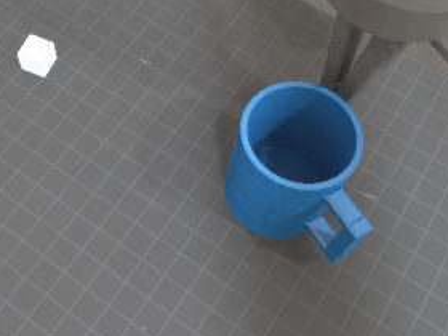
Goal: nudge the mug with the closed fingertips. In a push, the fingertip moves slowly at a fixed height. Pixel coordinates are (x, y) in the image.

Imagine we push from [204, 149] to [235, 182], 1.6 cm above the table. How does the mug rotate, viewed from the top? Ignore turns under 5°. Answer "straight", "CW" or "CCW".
CCW
